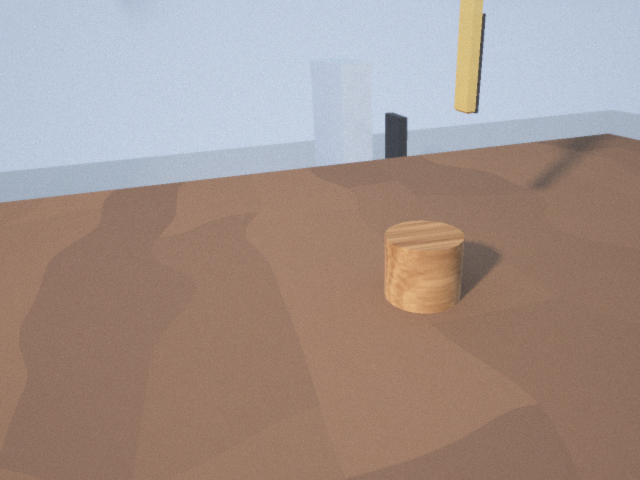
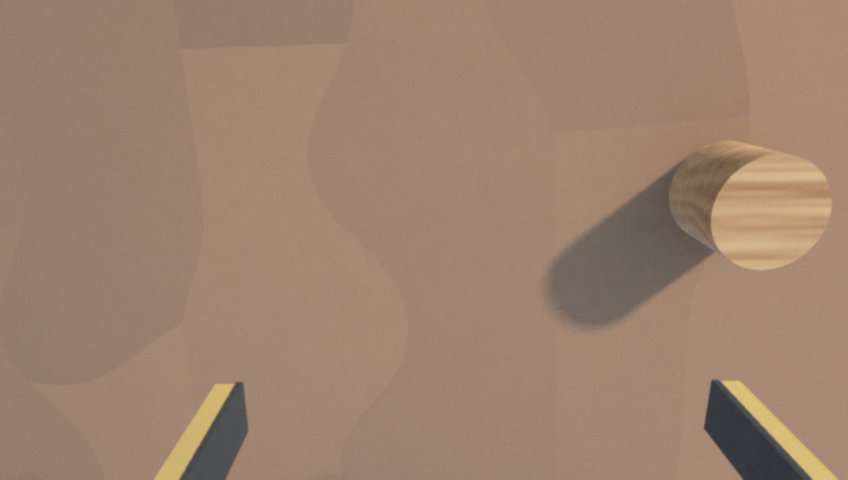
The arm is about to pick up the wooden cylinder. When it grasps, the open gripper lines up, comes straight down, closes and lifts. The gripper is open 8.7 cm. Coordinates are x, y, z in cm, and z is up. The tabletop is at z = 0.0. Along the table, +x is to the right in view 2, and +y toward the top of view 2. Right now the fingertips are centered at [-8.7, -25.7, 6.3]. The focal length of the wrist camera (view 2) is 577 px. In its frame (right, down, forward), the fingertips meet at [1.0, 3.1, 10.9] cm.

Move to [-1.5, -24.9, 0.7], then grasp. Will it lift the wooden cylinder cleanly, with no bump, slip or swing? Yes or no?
No

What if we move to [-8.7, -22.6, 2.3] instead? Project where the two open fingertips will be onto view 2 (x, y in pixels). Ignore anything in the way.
[283, 200] and [646, 198]
